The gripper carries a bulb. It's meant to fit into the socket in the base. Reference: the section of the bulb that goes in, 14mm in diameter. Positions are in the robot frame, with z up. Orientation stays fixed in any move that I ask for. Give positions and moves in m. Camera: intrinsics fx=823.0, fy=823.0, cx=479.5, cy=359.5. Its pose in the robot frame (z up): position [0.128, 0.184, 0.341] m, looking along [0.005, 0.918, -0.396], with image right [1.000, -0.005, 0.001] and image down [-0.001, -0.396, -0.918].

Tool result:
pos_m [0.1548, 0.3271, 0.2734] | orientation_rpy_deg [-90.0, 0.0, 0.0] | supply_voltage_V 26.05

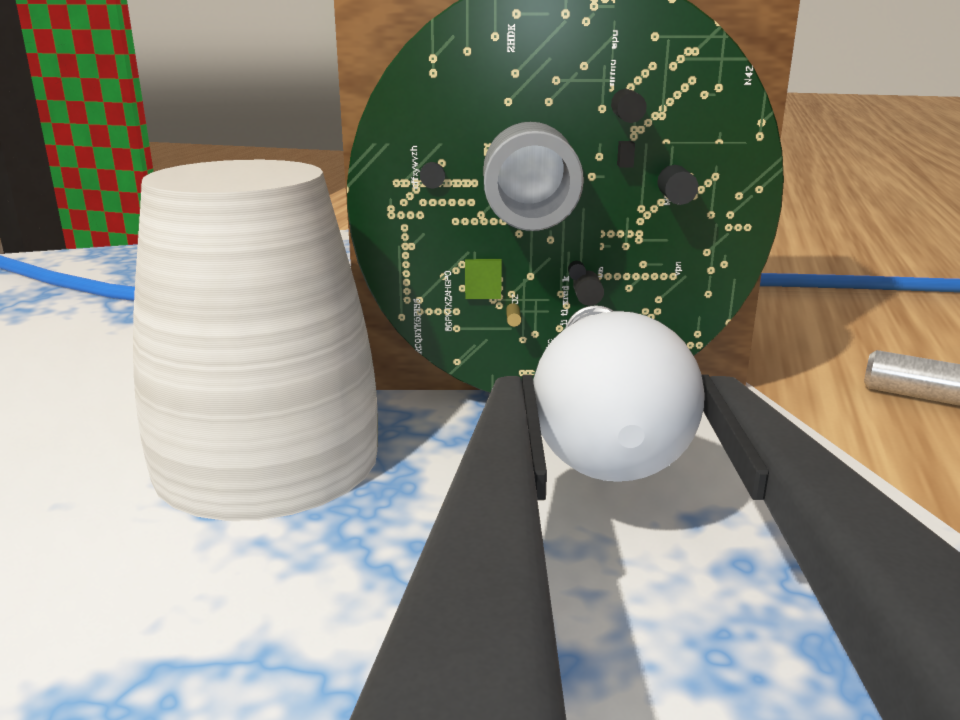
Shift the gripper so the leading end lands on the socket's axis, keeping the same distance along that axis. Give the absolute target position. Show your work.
Now at [0.1548, 0.3271, 0.2734]
Move by [-0.0144, 0.0000, 0.0336]
x: 0.1548 - 0.0144 = 0.1404
y: 0.3271 + 0.0000 = 0.3271
z: 0.2734 + 0.0336 = 0.3070
Answer: [0.1404, 0.3271, 0.3070]
